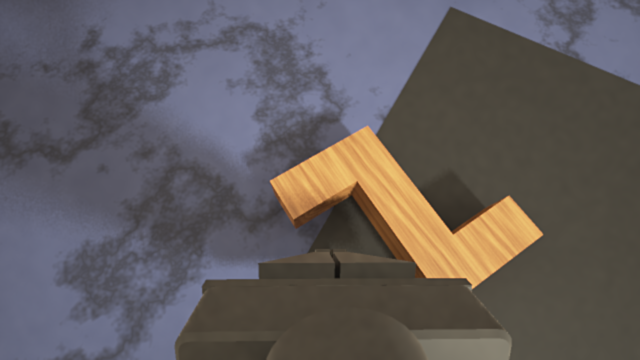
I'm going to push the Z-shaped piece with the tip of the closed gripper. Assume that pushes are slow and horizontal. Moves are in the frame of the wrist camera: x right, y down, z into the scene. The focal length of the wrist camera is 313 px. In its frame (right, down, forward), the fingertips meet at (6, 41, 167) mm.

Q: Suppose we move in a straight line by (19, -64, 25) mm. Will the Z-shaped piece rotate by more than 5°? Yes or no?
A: Yes

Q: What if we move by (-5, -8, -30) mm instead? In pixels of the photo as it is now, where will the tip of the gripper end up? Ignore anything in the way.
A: (320, 255)
